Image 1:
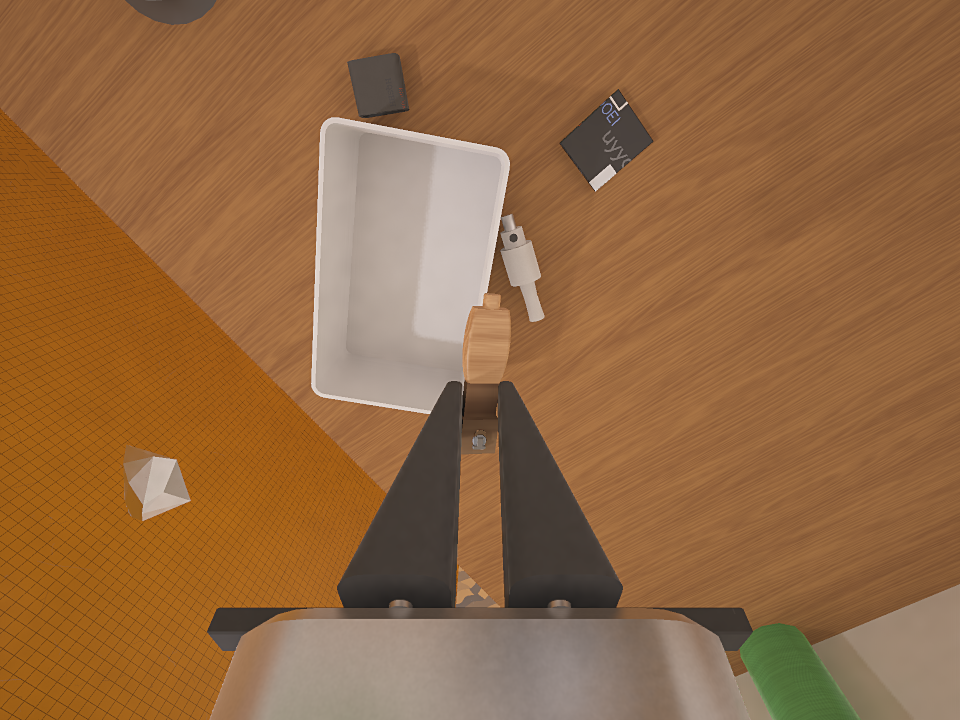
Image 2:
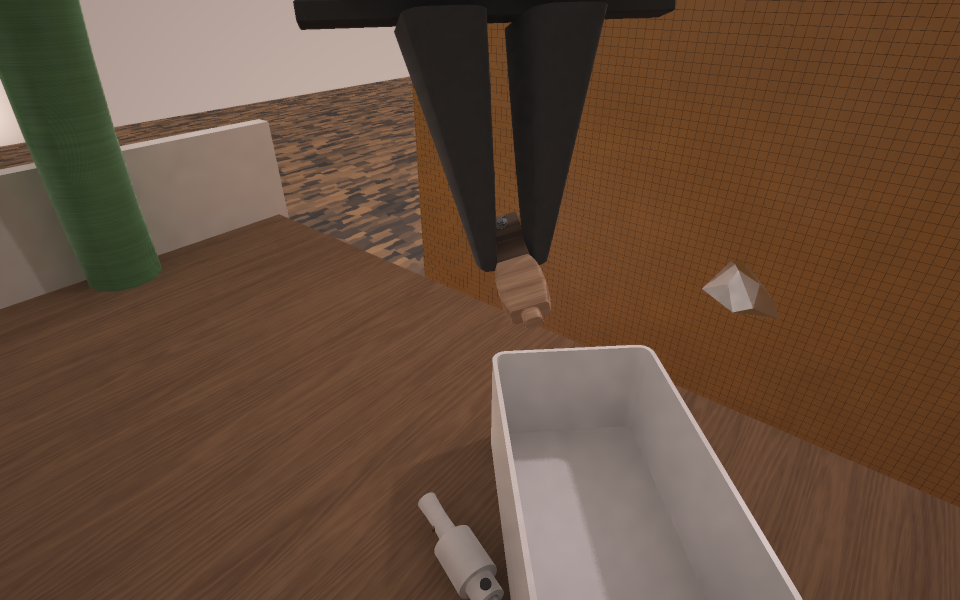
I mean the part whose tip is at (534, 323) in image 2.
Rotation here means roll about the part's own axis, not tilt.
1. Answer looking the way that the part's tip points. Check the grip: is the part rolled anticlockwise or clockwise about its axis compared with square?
clockwise
